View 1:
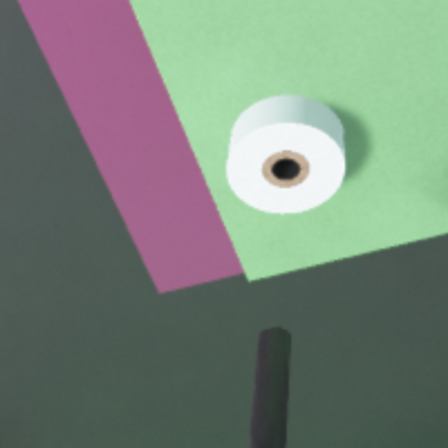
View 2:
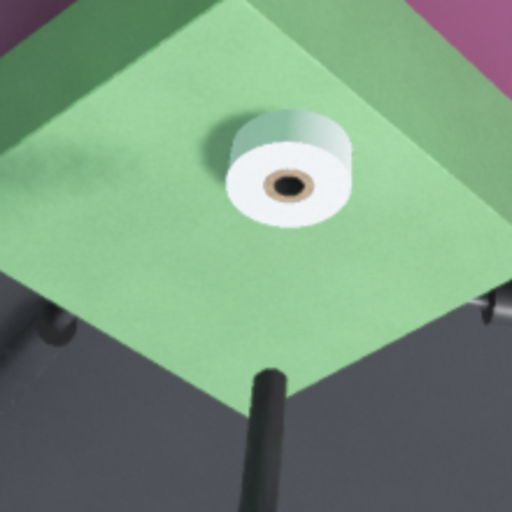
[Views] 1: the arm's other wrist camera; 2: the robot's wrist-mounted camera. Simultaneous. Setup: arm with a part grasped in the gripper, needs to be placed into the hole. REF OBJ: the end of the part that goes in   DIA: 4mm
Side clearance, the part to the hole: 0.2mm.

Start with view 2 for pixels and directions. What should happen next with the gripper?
It's lined up and straight, so slide it straight in.
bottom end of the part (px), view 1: x=275, y=333
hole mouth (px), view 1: x=286, y=169
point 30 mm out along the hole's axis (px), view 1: x=272, y=367
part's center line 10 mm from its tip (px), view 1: x=269, y=418
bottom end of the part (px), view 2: x=270, y=374
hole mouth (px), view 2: x=289, y=185
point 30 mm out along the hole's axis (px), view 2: x=267, y=411
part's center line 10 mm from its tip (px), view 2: x=261, y=470
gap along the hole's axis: 26 mm
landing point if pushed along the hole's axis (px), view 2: x=288, y=186
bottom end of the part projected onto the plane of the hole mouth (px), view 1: x=286, y=168

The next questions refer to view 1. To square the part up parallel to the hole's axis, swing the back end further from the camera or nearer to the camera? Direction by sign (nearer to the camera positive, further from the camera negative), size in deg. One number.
0
